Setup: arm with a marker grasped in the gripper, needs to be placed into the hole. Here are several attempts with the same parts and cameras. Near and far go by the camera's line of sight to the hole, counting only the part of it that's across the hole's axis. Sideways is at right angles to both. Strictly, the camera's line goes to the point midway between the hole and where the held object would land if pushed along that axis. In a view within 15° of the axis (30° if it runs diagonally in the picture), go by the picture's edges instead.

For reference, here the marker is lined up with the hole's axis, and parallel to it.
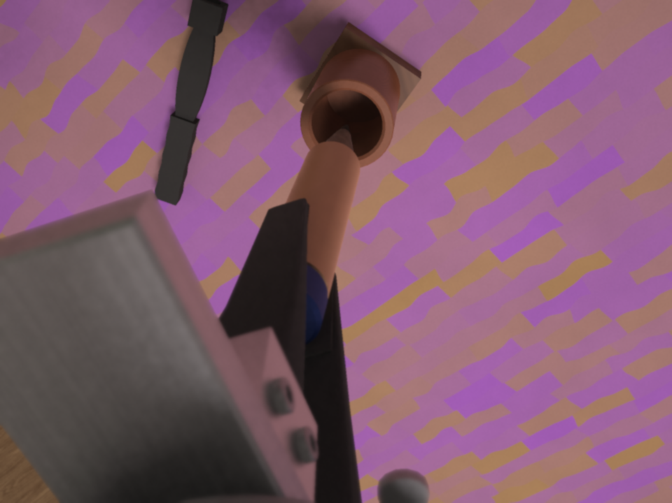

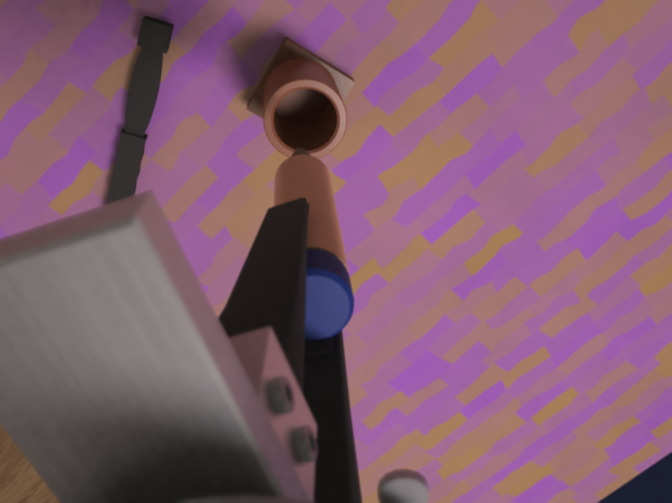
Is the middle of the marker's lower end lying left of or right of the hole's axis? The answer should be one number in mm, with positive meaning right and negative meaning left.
-4
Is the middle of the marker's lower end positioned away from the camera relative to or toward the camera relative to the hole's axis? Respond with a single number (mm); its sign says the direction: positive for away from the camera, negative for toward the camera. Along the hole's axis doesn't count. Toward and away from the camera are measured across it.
+1
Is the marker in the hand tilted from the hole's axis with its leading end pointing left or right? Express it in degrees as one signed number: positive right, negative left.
+1.0
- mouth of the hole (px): (305, 121)
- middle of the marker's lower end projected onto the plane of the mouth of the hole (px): (296, 124)
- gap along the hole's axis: 28 mm

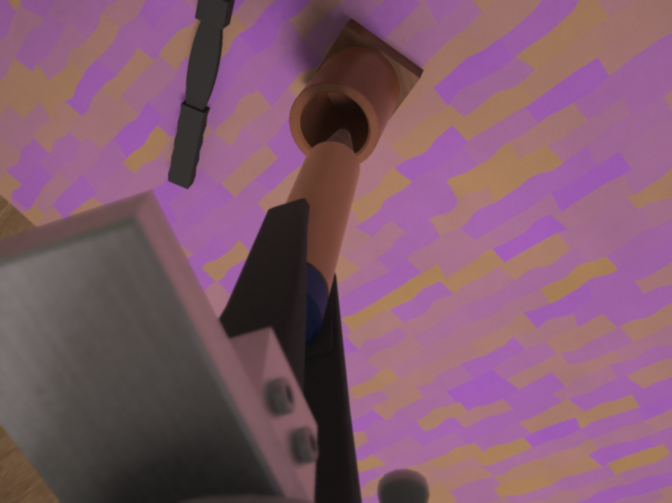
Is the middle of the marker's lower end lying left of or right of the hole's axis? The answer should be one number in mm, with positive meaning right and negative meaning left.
+4
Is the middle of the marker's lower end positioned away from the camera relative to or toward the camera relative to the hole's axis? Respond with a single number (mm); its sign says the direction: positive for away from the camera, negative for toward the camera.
-4
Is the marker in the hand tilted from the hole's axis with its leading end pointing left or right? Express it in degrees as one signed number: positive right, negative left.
-4.3
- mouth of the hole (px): (333, 127)
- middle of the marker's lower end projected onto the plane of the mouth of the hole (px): (347, 124)
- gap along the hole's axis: 2 mm

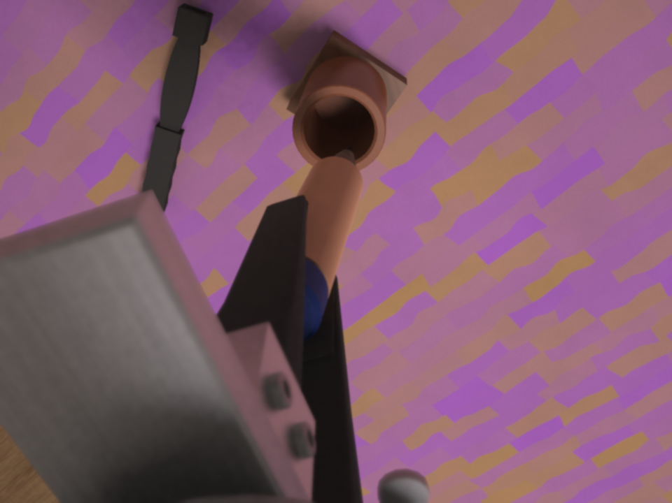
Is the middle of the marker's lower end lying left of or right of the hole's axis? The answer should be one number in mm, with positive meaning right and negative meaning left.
+5
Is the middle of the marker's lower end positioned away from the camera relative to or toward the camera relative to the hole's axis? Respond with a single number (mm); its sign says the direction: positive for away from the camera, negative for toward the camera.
+5
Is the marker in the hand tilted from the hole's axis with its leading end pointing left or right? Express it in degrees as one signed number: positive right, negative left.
+4.8
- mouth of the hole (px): (338, 131)
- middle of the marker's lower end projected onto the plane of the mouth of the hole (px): (350, 147)
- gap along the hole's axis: 1 mm

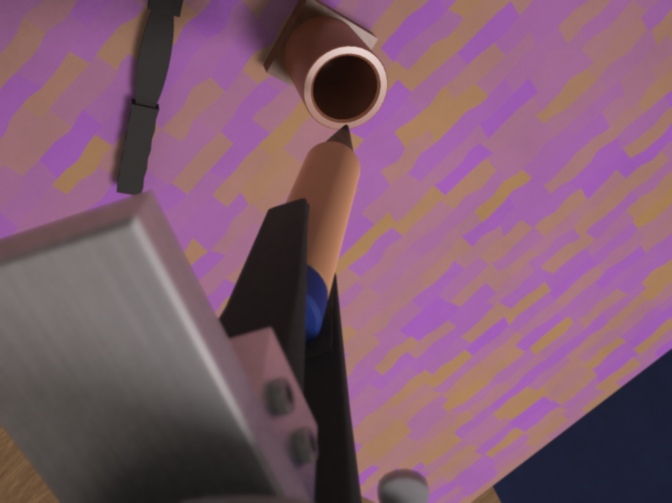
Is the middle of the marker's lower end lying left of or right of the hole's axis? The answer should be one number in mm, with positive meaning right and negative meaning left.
-6
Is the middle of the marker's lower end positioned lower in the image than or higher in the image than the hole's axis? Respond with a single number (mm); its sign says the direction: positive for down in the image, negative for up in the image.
+4
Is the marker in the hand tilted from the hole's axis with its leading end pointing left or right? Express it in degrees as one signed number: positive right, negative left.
+21.2
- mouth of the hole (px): (346, 89)
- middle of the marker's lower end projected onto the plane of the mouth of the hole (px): (330, 100)
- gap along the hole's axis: 24 mm

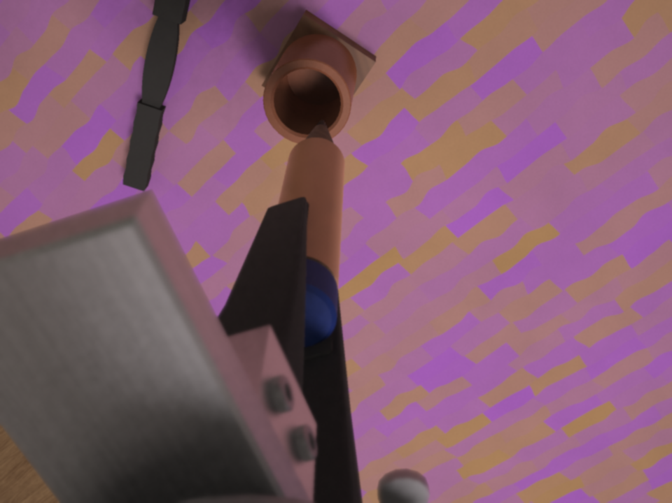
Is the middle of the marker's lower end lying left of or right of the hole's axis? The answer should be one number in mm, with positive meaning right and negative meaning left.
+7
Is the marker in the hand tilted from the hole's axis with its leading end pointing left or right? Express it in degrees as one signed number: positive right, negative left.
-2.9
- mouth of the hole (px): (306, 103)
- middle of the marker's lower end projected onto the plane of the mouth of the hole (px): (326, 105)
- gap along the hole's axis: 18 mm

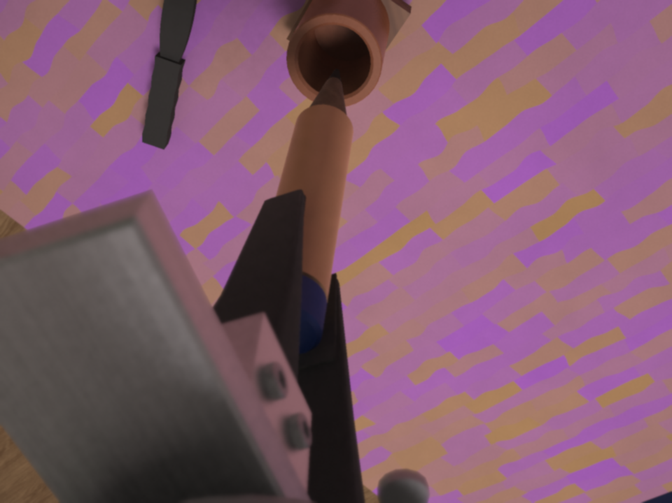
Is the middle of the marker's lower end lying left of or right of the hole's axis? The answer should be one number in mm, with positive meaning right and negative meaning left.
+2
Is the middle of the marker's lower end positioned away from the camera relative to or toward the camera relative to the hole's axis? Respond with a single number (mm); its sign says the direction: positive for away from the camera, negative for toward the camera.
-1
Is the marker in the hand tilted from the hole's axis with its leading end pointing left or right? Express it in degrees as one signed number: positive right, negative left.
-3.8
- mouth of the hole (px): (333, 62)
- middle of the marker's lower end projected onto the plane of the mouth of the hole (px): (339, 62)
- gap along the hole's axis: 8 mm

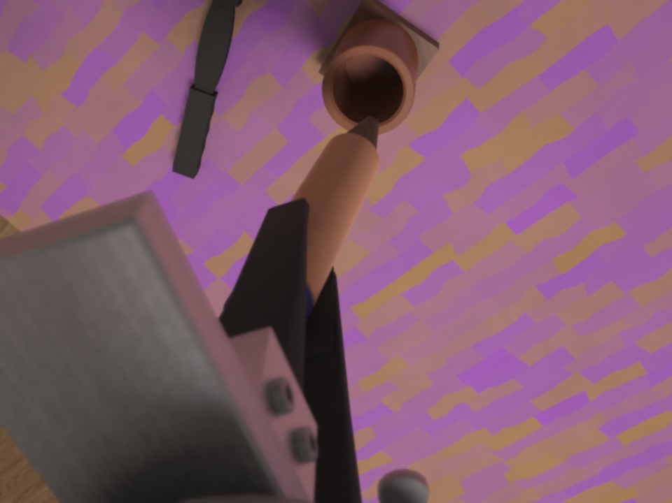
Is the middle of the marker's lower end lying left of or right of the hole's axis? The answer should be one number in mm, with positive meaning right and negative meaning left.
+5
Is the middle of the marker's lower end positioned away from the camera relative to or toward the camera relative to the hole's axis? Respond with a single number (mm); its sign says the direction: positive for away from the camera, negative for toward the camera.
+2
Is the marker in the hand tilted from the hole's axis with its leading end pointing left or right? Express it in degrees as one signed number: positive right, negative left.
+6.6
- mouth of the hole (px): (367, 92)
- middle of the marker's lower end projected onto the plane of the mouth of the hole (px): (379, 101)
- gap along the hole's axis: 11 mm
